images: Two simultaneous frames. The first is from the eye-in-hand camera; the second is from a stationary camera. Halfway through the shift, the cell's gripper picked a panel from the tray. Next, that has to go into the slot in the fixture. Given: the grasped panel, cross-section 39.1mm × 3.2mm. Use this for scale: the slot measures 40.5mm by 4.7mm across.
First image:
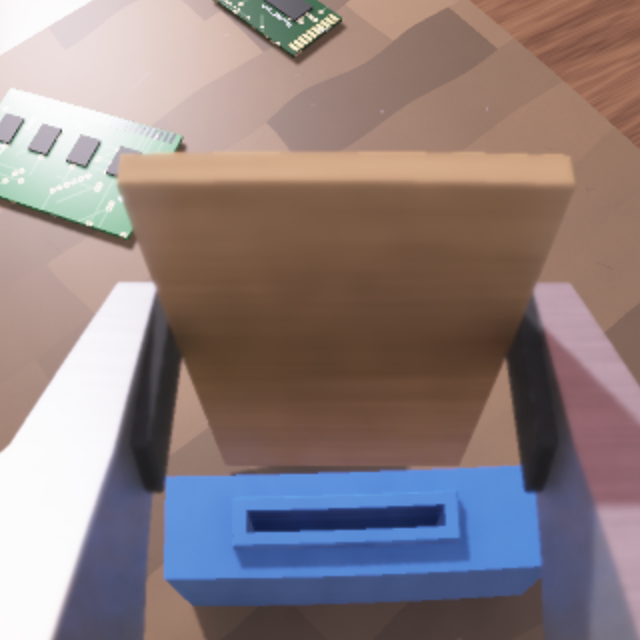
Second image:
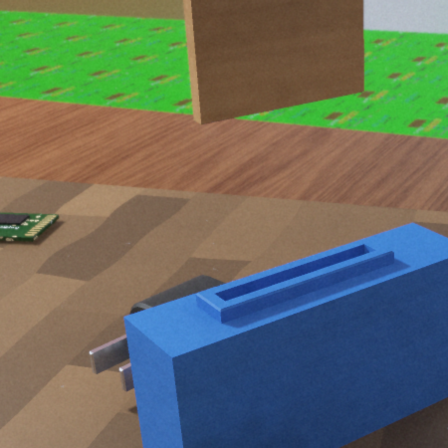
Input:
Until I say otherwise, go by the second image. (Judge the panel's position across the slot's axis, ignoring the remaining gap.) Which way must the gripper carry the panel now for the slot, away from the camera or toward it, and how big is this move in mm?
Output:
Toward the camera, 1.2 mm.

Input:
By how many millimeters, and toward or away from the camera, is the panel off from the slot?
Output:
1.2 mm away from the camera.

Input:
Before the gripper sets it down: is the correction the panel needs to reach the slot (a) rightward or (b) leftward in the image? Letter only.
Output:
a

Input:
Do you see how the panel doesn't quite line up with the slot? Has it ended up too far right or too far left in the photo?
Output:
It's ended up too far left.

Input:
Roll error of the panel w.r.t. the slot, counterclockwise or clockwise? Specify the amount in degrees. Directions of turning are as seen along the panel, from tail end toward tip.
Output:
clockwise, 1.9 degrees

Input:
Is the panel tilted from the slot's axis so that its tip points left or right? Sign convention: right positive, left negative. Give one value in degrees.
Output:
-0.7
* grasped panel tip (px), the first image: (342,457)
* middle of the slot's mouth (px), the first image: (346,519)
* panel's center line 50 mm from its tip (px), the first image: (343,339)
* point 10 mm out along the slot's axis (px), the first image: (346,507)
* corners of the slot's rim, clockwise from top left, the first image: (246,510), (444,504), (446,526), (246,532)
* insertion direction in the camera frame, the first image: [0.00, 0.42, 0.91]
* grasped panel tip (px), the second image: (282,106)
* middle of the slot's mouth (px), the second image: (298,270)
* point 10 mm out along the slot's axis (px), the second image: (296,229)
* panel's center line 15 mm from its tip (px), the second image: (279,31)
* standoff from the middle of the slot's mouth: 37.0 mm
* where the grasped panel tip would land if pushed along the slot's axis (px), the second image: (291,269)
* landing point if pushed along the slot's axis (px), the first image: (342,510)

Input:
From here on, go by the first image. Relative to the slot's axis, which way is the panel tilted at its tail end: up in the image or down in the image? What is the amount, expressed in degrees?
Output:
down, 0.9 degrees

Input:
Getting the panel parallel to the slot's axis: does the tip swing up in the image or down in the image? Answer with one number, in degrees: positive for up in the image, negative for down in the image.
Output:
-0.9
